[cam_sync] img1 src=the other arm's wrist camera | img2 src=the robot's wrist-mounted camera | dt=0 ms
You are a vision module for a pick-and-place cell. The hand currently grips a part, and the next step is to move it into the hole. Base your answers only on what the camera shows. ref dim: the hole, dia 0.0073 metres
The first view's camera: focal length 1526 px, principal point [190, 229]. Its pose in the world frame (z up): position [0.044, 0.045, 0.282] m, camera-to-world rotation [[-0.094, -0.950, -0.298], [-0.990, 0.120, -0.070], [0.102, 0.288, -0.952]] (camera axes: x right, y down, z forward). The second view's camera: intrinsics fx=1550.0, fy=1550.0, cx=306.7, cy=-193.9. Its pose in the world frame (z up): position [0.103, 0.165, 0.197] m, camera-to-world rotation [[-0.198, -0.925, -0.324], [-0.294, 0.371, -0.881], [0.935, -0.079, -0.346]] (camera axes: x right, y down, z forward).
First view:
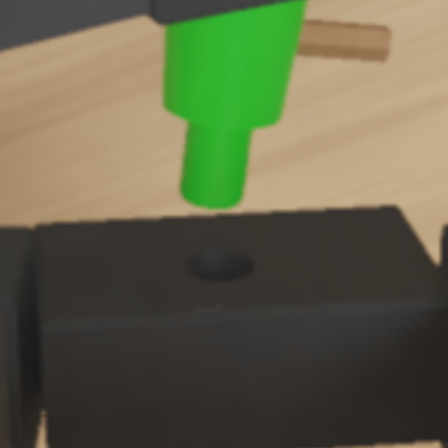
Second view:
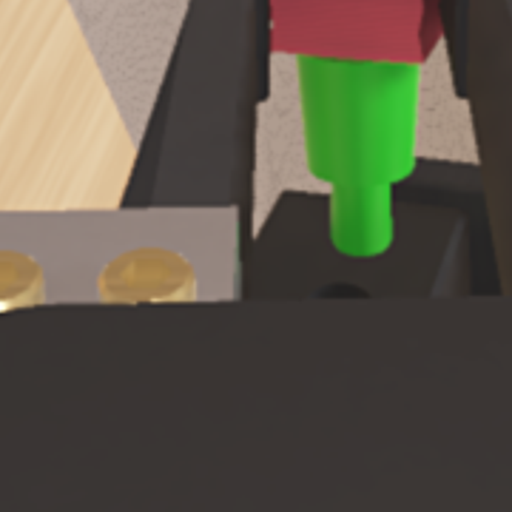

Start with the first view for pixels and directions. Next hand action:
Tilt the part's rear end 6° left, pivoting on its tip. Move the part 0.9 mm right and 3.5 mm away from the camera. Then guide it straight in.
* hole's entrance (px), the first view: [219, 265]
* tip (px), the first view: [210, 198]
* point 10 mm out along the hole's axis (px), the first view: [220, 174]
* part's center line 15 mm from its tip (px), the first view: [229, 50]
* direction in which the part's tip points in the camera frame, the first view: [-0.11, 0.91, 0.39]
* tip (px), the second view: [361, 243]
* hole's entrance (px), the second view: [338, 302]
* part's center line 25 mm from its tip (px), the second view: [357, 24]
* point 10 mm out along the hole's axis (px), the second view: [334, 224]
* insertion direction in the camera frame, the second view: [0.05, 0.95, 0.29]
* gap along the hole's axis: 8.9 mm
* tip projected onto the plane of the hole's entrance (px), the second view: [364, 313]
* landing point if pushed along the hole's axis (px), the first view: [210, 280]
